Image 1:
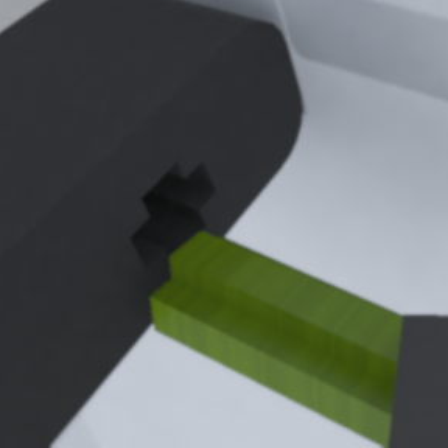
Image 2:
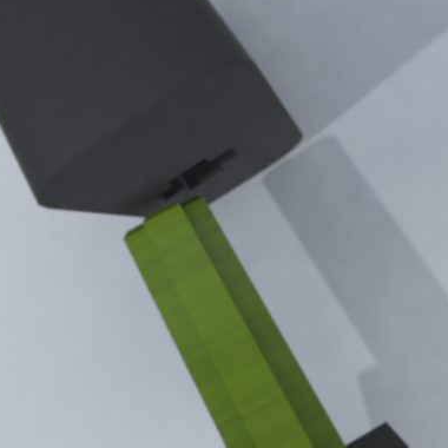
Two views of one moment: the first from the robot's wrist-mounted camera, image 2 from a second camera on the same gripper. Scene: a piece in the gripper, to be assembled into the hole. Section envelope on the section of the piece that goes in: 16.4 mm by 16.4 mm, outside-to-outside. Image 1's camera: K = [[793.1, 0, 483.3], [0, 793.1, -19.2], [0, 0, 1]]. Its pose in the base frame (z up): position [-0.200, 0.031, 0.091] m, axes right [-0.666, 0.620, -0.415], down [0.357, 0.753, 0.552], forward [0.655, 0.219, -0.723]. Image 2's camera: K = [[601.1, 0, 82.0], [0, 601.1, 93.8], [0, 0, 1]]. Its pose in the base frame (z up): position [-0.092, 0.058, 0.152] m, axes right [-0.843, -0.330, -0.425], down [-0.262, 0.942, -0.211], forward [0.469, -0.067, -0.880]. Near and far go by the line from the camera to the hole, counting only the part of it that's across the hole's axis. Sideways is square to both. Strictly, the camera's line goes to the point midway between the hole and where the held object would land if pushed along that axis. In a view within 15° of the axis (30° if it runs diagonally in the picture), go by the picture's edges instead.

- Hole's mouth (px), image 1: (175, 213)
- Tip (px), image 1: (184, 278)
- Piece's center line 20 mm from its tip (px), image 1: (278, 323)
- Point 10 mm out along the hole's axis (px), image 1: (220, 231)
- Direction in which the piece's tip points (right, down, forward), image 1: [-0.90, -0.23, 0.36]
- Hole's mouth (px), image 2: (197, 175)
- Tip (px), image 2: (162, 215)
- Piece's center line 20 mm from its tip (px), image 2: (216, 318)
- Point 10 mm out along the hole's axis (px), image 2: (225, 220)
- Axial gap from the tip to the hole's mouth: 4.0 mm
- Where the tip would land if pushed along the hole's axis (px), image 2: (151, 197)
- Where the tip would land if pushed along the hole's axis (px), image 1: (166, 271)
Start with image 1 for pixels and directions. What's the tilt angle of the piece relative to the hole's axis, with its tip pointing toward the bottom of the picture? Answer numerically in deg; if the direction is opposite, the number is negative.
-1
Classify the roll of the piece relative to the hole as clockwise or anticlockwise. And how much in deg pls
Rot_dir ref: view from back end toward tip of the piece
Clockwise, 15°
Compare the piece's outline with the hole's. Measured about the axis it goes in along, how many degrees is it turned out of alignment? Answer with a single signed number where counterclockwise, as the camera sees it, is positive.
-15 degrees
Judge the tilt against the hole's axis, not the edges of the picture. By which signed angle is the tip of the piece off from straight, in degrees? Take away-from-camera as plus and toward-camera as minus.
-2°
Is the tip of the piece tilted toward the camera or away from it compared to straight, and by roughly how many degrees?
Toward the camera, 2°
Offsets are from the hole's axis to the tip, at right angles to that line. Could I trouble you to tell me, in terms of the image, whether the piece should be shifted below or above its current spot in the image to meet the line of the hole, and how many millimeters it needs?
Above, 9.0 mm
